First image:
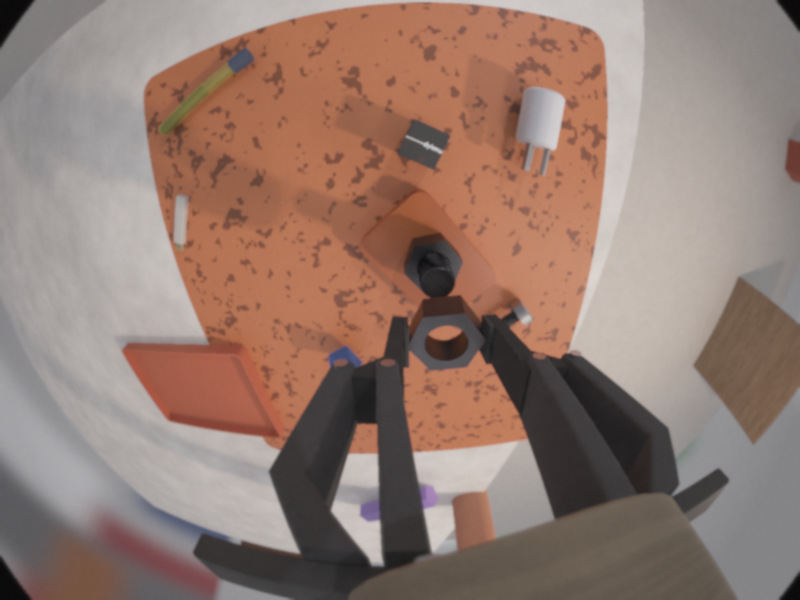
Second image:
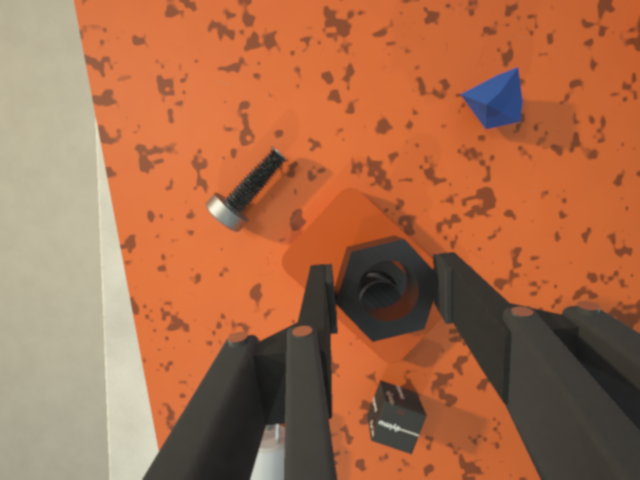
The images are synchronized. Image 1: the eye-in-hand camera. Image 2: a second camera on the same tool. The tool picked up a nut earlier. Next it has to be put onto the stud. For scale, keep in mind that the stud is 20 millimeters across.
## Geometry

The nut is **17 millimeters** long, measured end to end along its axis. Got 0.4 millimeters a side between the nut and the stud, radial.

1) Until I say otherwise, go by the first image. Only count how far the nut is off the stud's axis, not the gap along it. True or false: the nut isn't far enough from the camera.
False
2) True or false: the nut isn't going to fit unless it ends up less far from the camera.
True
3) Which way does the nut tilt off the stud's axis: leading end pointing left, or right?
right
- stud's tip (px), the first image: [438, 284]
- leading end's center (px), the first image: [444, 323]
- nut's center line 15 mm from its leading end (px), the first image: [446, 341]
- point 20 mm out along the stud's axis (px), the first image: [442, 302]
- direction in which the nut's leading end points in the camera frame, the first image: [0.05, -0.50, 0.86]
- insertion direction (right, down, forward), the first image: [-0.02, -0.50, 0.86]
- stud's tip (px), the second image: [381, 302]
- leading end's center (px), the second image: [379, 281]
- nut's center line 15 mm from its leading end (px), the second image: [387, 289]
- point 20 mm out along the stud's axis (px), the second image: [387, 315]
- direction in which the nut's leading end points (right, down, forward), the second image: [-0.05, -0.08, 1.00]
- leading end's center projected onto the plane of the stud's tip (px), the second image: [374, 273]
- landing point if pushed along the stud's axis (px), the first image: [440, 304]
